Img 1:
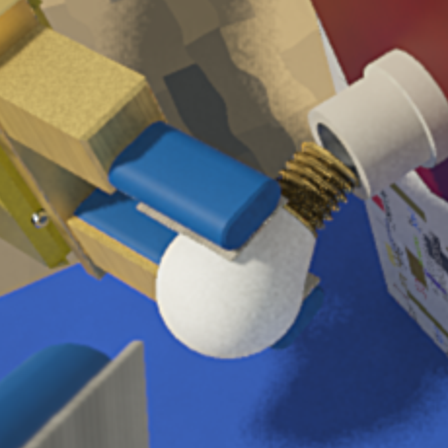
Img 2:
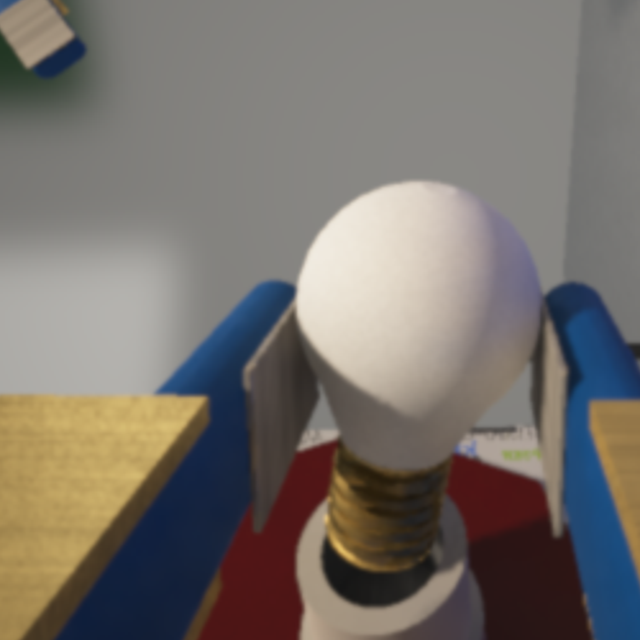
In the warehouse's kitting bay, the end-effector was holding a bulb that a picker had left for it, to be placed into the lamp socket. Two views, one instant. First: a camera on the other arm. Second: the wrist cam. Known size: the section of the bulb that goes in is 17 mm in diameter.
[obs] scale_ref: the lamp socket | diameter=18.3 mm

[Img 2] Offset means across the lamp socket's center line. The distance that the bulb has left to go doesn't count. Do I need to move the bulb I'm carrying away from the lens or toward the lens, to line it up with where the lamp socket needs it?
I need to move it toward the lens.

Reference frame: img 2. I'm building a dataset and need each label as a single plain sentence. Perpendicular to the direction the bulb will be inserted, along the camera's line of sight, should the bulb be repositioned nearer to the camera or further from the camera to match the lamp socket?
It should be repositioned nearer to the camera.

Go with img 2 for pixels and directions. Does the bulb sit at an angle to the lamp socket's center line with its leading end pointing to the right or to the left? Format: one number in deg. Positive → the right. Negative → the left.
-15

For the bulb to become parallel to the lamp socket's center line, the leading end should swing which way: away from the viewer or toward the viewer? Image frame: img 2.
away
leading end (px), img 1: [332, 163]
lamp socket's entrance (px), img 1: [338, 155]
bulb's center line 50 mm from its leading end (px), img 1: [193, 331]
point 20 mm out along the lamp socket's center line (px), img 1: [267, 200]
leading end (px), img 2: [381, 528]
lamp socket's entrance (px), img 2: [382, 545]
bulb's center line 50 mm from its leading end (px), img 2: [436, 210]
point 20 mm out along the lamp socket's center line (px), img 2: [368, 450]
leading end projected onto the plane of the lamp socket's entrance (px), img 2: [382, 539]
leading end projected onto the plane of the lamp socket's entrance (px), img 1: [340, 157]

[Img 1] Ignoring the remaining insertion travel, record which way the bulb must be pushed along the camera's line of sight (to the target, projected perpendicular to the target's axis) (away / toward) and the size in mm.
Away, 0.6 mm

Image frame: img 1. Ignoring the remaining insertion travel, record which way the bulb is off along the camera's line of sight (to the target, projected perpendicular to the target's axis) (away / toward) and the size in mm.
Toward, 0.6 mm
